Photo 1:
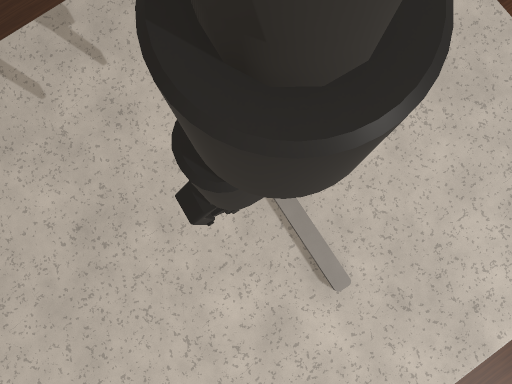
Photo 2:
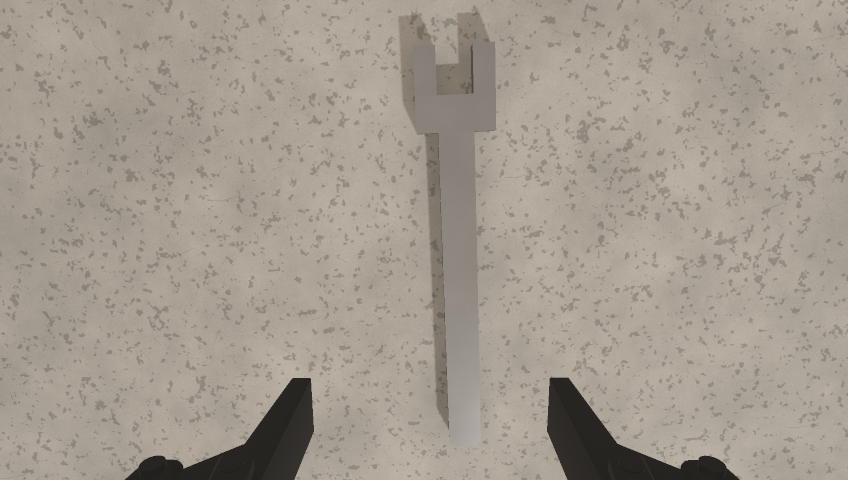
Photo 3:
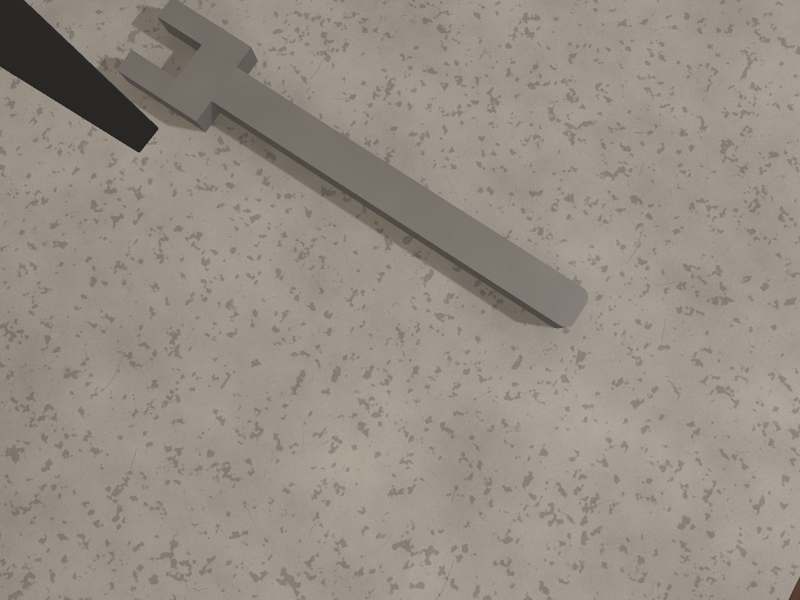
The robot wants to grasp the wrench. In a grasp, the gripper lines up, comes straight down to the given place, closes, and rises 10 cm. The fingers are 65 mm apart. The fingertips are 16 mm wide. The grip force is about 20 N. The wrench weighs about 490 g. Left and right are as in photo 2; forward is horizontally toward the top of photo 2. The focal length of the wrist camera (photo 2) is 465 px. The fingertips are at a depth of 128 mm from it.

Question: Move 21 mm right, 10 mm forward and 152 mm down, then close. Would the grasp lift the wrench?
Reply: Yes.

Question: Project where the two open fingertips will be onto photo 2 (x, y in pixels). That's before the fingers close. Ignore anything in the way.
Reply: (410, 249) and (520, 249)

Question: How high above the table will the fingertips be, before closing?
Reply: 4 mm

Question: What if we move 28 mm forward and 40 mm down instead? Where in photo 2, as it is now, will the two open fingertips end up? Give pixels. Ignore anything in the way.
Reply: (336, 270) and (523, 270)

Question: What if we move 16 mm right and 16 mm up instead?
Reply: (362, 442) and (633, 442)

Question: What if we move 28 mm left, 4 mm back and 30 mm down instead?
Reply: (252, 366) and (443, 366)

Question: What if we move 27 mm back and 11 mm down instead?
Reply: (325, 465) and (534, 465)
